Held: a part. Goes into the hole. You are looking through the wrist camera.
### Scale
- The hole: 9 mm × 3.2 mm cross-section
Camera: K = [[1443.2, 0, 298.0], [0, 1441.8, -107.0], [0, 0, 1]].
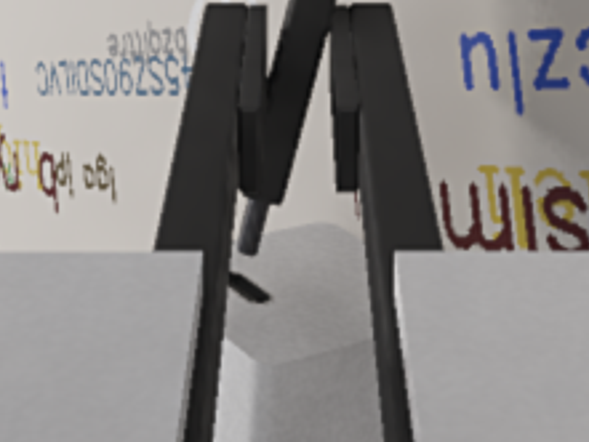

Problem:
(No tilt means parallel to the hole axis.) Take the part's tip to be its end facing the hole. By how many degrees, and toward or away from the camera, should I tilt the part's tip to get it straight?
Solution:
8 degrees, away from the camera.
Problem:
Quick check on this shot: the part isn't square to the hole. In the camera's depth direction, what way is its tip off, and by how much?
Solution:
Toward the camera, 8°
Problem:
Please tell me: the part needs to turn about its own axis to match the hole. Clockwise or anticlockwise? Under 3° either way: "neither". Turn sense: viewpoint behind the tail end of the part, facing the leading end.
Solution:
Anticlockwise
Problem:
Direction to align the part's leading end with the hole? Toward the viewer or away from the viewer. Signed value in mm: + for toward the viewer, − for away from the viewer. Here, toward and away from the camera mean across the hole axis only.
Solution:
0.1
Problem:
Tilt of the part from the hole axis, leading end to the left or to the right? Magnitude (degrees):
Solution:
Left, 11°
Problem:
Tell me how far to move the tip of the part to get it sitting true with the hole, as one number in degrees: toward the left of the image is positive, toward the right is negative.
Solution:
-11°
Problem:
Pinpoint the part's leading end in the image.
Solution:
[246, 246]
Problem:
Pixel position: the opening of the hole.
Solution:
[244, 287]
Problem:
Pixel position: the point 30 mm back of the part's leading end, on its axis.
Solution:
[310, 5]
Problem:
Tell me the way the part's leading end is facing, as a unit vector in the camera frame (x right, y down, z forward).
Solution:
[-0.25, 0.97, 0.03]
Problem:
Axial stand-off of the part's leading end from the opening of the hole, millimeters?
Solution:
5.2 mm
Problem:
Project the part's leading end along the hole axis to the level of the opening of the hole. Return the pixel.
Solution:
[244, 287]
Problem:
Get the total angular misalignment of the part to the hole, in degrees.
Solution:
13°
